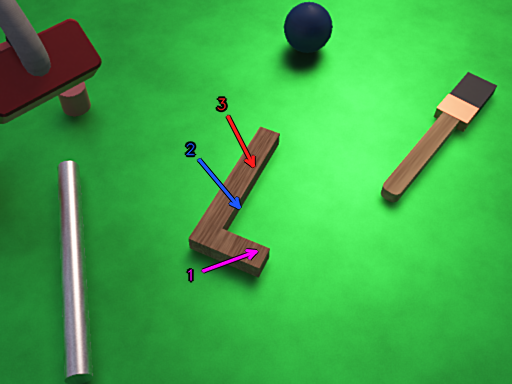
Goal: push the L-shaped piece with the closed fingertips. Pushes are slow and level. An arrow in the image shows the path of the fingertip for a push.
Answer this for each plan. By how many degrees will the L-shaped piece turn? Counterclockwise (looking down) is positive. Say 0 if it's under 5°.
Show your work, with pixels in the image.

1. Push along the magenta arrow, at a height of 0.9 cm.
Center of mass: [238, 202]
Path: [203, 270] to [255, 251]
Looking along the push, its line passes 5.3 cm right of the center of mass.
Pushing on the right turns it counterclockwise.
Answer: 20
